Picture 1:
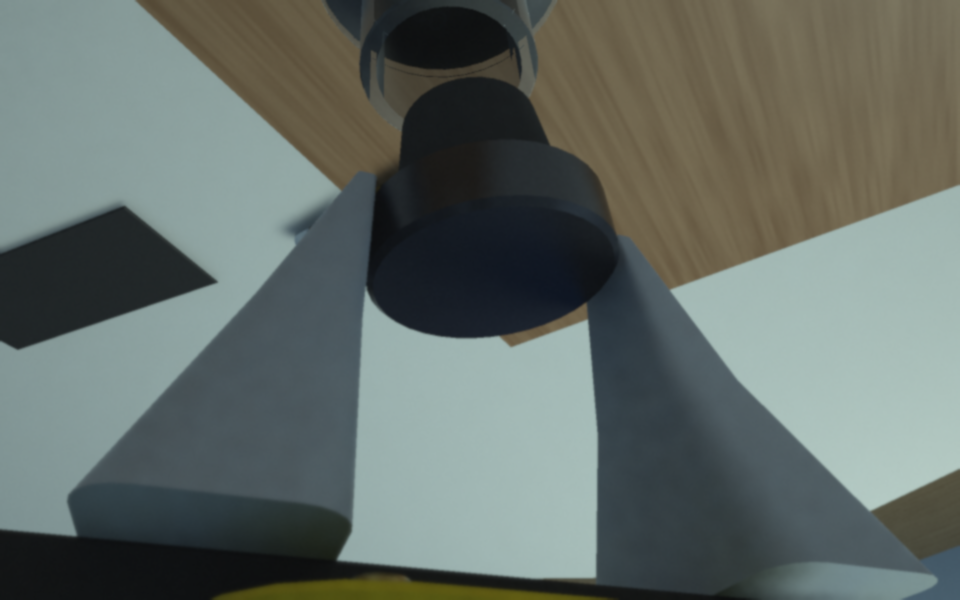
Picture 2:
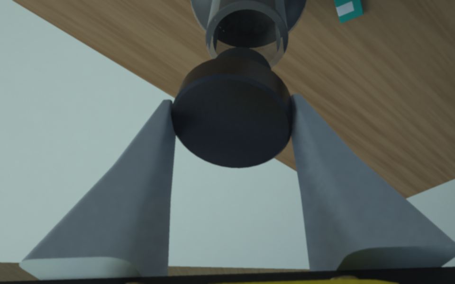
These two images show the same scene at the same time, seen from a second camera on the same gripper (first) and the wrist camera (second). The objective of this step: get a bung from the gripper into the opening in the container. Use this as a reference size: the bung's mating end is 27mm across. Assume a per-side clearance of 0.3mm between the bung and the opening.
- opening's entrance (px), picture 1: (449, 74)
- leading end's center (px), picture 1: (469, 130)
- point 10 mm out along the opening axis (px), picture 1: (452, 108)
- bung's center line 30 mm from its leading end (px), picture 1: (493, 277)
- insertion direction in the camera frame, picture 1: [-0.08, -0.81, 0.58]
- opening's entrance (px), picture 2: (246, 42)
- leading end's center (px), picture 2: (241, 75)
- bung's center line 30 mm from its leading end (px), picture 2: (230, 127)
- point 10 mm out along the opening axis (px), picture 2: (245, 55)
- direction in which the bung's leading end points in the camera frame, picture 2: [0.14, -0.69, 0.71]
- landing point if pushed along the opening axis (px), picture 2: (242, 48)
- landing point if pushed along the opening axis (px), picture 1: (462, 63)
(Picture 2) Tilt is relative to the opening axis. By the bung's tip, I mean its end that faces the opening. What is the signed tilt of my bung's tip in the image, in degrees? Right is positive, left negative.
4.9°
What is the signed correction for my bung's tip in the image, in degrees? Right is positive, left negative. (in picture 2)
-4.9°
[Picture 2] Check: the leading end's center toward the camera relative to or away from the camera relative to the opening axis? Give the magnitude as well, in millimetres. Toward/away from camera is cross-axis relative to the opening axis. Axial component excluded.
away, 2.9 mm
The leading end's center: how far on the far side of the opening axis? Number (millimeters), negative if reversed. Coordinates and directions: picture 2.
+2.9
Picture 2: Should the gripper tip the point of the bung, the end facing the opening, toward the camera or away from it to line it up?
Toward the camera
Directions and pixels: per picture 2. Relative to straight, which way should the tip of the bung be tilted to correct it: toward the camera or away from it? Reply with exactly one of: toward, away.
toward
